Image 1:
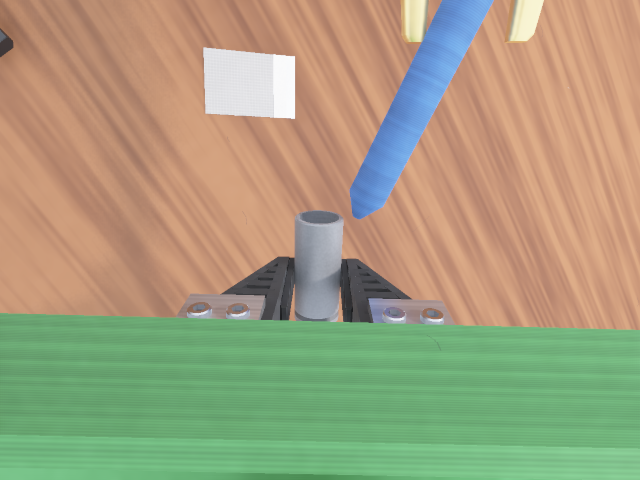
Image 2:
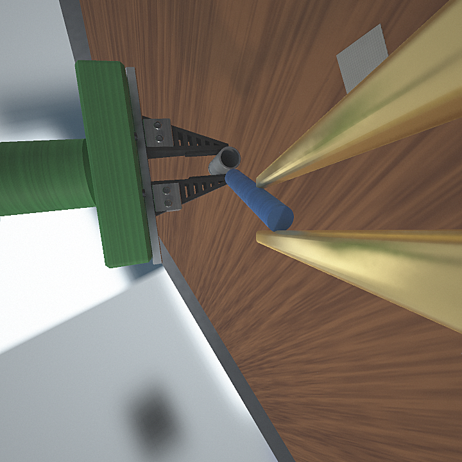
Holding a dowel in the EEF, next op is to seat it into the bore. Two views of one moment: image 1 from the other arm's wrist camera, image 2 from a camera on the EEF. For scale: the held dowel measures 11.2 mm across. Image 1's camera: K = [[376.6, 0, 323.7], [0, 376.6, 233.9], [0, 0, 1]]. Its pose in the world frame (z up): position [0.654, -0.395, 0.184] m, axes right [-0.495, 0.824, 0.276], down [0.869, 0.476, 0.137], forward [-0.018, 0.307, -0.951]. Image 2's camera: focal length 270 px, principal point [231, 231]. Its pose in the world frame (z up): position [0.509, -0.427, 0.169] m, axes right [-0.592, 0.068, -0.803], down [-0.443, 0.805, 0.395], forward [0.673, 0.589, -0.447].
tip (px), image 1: [356, 217]
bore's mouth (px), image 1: [319, 217]
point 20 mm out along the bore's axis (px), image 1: [321, 151]
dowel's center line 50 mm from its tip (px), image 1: [442, 49]
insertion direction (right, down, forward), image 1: [-0.03, 0.93, 0.36]
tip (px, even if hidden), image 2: [231, 175]
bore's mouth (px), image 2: [230, 157]
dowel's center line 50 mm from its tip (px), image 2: [256, 198]
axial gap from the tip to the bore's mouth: 1 mm
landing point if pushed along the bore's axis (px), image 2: [230, 175]
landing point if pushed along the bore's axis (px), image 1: [356, 219]
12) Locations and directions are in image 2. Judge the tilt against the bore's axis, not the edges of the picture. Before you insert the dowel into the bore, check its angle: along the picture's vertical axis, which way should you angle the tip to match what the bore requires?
Down
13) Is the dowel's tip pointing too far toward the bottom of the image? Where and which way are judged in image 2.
No
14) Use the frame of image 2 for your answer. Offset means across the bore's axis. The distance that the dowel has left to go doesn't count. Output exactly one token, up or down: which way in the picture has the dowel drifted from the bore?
down
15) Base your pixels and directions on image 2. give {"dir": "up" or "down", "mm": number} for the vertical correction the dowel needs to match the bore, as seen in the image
{"dir": "up", "mm": 11}
